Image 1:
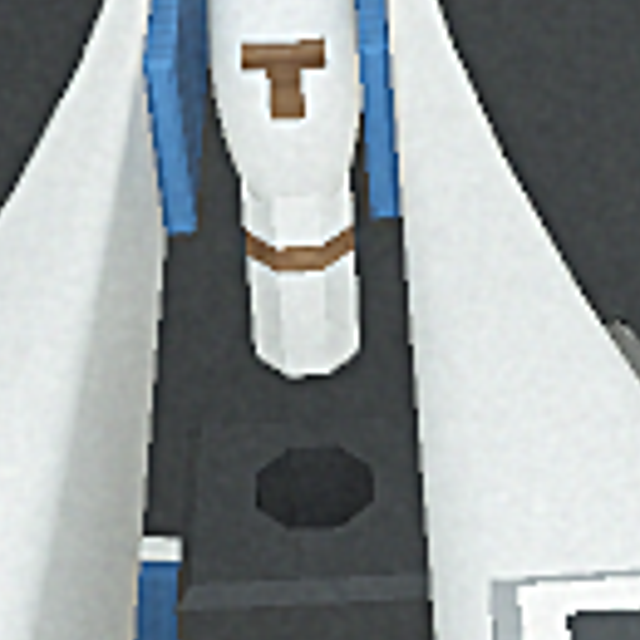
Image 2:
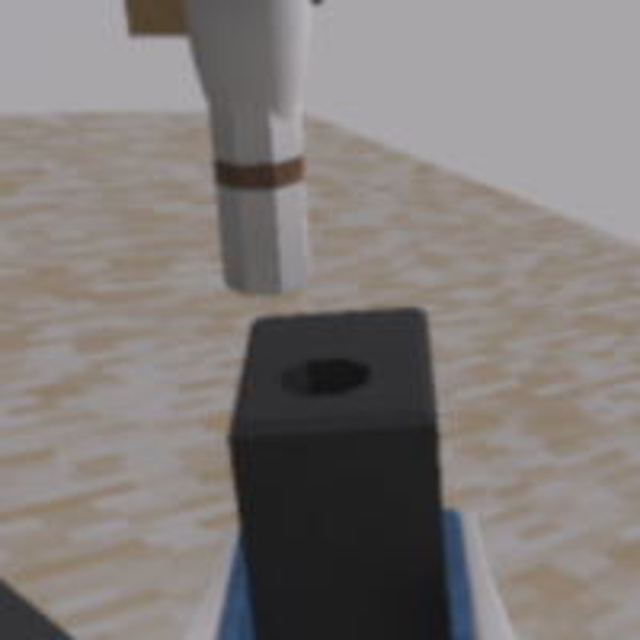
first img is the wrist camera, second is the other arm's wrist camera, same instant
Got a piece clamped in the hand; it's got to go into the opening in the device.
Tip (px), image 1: [308, 344]
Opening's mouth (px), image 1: [314, 486]
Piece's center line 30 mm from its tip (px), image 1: [287, 56]
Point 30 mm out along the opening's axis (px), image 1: [294, 201]
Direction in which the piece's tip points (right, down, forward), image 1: [0.05, 0.90, 0.44]
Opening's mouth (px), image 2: [324, 376]
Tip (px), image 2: [267, 282]
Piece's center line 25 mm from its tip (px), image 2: [250, 43]
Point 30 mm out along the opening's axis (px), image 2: [299, 106]
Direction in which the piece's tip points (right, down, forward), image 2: [0.02, 0.87, 0.49]
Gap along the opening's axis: 11 mm
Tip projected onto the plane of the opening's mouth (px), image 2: [278, 379]
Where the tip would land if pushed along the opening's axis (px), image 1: [314, 446]

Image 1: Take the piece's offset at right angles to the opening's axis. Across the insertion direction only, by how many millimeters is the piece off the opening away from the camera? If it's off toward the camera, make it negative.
+5 mm

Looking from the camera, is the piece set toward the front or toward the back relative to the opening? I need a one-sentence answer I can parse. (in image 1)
It is set toward the back.

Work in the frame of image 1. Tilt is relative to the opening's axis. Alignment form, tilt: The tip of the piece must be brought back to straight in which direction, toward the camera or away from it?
The tip must be brought back 2° toward the camera.

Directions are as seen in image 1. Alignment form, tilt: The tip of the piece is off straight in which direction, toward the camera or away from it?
The tip is off straight by 2° away from the camera.

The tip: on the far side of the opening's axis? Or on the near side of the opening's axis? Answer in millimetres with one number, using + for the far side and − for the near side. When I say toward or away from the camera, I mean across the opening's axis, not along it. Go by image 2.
1
